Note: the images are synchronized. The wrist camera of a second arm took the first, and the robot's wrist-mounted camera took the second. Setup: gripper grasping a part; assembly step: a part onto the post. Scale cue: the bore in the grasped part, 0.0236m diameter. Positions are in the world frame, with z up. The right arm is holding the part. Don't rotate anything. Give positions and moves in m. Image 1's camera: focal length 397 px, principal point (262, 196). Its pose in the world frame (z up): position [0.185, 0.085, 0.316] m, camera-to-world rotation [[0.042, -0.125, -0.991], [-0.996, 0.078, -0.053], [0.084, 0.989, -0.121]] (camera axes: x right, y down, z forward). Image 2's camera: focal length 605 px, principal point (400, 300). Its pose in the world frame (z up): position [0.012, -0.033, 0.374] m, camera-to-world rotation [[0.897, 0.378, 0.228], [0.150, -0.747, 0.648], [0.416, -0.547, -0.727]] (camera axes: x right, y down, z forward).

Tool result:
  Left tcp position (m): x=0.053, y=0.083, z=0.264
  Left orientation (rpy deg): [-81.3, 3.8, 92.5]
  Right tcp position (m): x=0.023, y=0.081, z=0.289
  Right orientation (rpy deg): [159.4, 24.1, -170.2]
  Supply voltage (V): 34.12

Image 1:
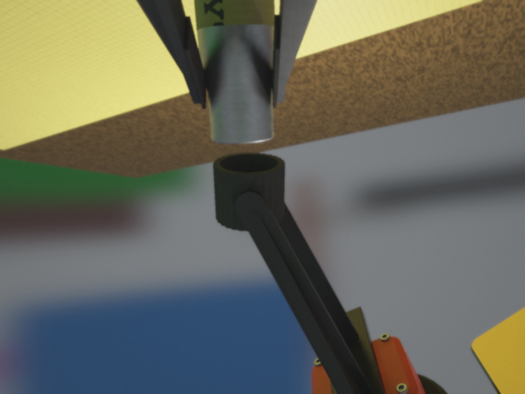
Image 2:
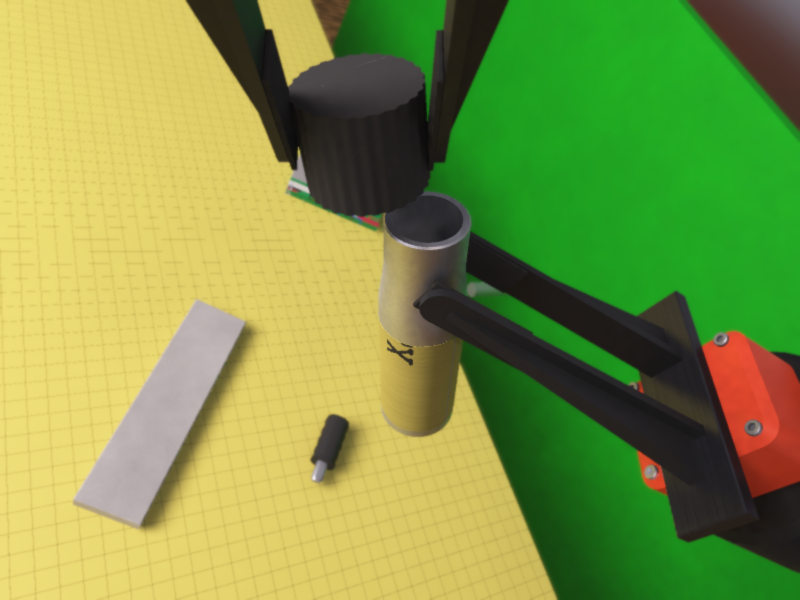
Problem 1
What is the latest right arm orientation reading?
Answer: [159.4, 24.1, -170.2]
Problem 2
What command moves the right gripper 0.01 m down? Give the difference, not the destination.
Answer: x=0.000, y=0.000, z=-0.010
